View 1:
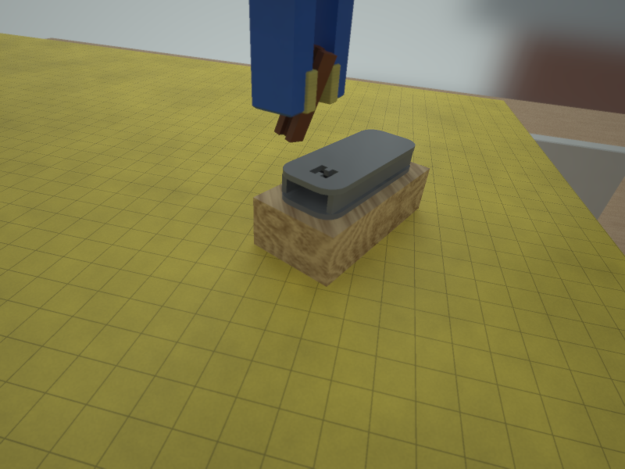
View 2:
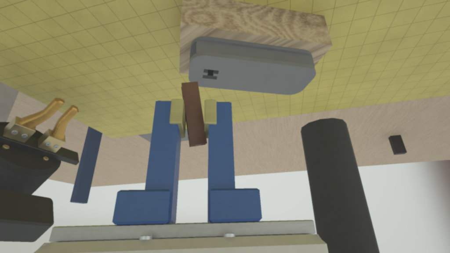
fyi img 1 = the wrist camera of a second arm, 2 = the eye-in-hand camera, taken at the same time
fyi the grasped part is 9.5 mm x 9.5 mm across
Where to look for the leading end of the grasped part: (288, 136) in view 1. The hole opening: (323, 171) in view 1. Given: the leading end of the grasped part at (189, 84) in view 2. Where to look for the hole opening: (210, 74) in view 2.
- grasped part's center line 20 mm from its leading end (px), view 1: (305, 91)
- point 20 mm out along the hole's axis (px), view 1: (328, 130)
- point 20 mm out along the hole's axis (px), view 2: (210, 99)
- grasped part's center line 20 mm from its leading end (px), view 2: (194, 117)
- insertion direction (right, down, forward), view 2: [-0.02, -0.91, 0.41]
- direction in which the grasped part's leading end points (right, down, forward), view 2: [-0.16, -0.98, 0.15]
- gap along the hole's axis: 17 mm
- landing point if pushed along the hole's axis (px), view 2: (190, 61)
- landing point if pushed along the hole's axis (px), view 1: (286, 173)

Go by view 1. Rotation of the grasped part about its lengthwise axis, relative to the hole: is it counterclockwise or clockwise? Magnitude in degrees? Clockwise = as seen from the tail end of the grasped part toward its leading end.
1° counterclockwise

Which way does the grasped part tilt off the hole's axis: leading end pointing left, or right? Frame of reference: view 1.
left

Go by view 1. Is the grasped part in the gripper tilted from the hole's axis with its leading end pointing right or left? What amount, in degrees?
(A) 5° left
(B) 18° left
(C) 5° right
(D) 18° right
B

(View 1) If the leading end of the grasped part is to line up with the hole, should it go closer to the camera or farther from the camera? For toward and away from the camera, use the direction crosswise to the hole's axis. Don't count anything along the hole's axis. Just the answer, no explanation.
farther

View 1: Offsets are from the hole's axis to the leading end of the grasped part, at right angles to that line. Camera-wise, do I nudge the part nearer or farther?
farther

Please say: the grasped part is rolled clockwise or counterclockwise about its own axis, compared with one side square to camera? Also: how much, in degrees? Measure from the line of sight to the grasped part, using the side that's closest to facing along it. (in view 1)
33° clockwise

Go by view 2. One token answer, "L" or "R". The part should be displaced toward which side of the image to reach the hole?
R

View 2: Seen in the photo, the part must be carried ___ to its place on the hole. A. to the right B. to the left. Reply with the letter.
A
